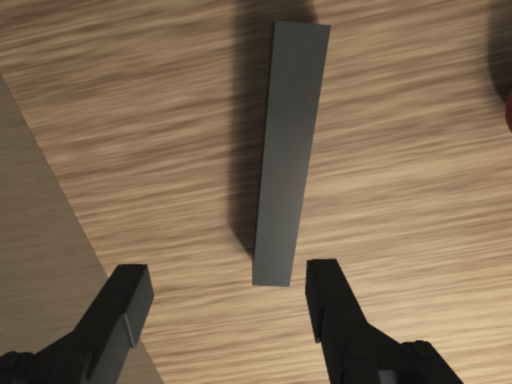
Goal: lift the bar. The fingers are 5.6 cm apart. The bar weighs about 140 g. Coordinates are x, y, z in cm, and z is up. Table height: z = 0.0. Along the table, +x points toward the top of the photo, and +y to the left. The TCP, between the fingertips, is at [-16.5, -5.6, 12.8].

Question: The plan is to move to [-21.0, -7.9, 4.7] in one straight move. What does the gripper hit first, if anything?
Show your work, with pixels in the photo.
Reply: Path of the gripper's tip: [228, 278] to [274, 245]
Height above the table: 12.8 cm to 4.7 cm
Nothing is in the way.
Answer: Nothing
